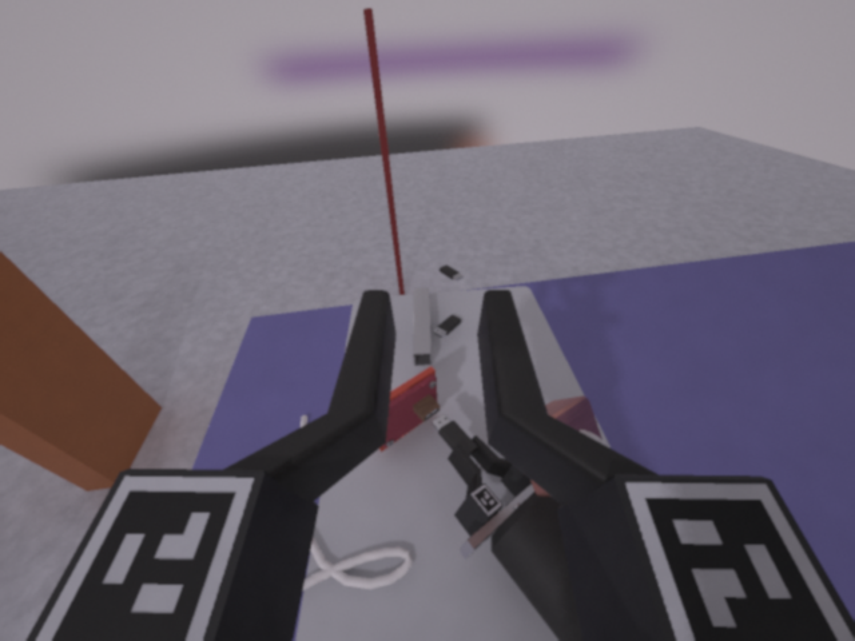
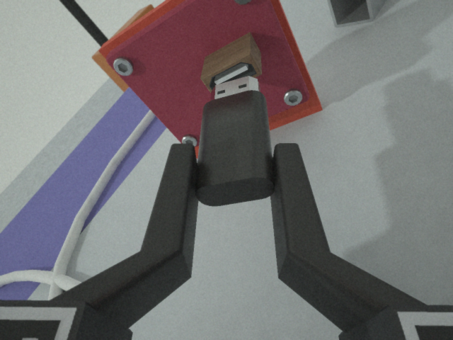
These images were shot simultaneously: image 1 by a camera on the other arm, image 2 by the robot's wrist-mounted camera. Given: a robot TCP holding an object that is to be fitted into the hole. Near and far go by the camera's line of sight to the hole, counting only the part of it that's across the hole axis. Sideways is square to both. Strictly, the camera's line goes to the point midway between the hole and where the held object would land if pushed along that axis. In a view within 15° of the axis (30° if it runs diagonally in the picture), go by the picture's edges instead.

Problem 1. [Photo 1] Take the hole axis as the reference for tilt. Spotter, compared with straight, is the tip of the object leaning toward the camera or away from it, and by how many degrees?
Toward the camera, 4°
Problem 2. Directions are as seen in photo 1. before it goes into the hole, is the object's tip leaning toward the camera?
yes
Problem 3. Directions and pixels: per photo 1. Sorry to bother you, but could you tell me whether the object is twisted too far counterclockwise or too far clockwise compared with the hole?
Clockwise
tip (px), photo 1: (438, 418)
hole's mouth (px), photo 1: (432, 413)
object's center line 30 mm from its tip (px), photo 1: (464, 447)
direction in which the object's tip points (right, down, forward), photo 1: [-0.62, -0.56, 0.55]
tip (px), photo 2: (234, 86)
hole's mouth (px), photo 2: (230, 77)
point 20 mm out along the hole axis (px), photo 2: (227, 117)
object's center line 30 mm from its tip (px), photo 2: (234, 167)
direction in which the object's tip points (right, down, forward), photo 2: [0.02, -0.79, 0.62]
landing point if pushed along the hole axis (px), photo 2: (235, 74)
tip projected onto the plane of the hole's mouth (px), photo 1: (433, 412)
